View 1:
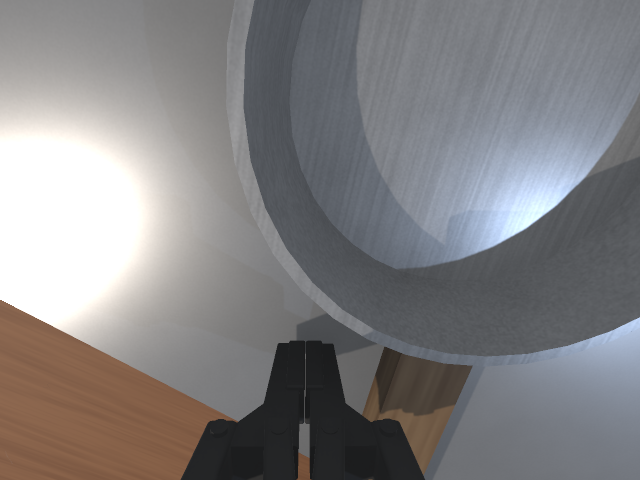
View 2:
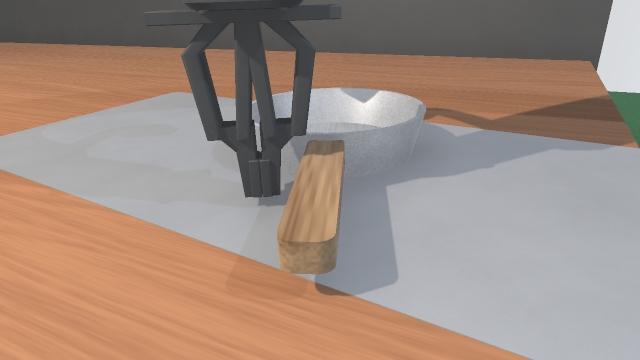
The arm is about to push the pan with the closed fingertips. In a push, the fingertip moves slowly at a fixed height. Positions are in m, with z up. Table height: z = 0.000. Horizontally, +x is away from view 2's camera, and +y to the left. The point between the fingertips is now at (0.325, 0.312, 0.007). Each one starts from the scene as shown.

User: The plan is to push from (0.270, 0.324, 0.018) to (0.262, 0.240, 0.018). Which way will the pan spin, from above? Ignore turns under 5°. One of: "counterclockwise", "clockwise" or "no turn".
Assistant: counterclockwise

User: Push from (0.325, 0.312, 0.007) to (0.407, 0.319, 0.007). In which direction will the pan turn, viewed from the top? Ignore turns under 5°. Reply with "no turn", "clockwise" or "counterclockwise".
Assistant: clockwise

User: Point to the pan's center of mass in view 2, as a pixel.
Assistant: (332, 138)

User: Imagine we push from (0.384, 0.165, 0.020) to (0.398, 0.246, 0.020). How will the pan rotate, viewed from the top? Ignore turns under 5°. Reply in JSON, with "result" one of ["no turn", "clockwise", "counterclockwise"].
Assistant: {"result": "no turn"}

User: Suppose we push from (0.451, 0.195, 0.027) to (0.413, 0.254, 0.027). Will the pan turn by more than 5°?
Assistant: No

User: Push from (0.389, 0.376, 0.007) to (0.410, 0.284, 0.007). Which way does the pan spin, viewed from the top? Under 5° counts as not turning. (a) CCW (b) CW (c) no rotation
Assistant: b
